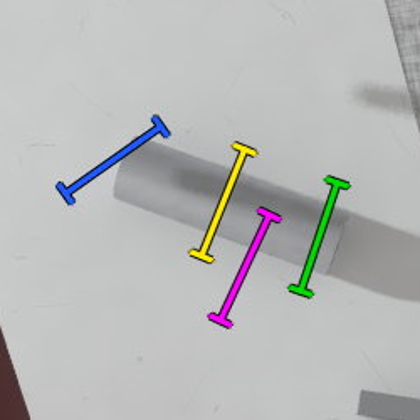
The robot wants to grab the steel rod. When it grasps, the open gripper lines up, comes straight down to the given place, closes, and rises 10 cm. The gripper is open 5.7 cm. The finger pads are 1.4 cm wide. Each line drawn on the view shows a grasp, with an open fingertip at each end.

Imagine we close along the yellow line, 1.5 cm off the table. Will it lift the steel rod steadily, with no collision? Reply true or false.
true
